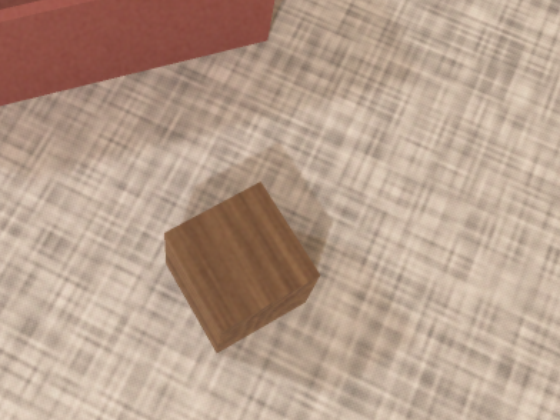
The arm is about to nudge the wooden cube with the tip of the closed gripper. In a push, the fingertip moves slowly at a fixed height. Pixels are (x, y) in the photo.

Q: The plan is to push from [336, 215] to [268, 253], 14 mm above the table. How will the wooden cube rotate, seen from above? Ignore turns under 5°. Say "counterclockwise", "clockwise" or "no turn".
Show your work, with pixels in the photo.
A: In the photo, it goes mostly left.
The center of mass is at [238, 269].
The push's line passes through the center of mass.
Pushing left, through the center of mass, slides it with almost no turn.
Answer: no turn
